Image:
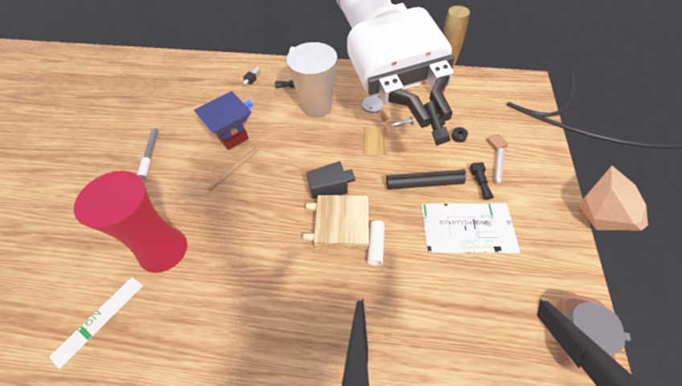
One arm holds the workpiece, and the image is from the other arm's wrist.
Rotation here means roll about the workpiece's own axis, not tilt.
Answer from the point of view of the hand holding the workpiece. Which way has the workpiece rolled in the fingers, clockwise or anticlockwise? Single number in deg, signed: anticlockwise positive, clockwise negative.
-19

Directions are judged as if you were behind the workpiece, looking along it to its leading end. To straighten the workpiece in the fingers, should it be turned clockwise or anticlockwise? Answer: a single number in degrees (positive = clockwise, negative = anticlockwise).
-19
